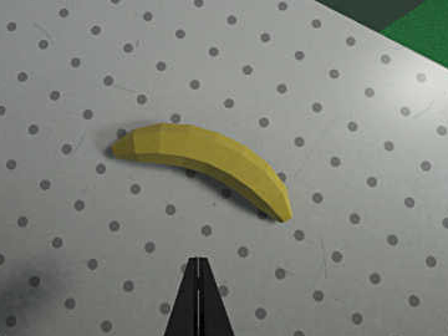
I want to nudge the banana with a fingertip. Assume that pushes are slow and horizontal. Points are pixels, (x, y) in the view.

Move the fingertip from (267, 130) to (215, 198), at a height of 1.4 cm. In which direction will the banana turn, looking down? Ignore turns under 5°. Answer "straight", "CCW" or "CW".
CW
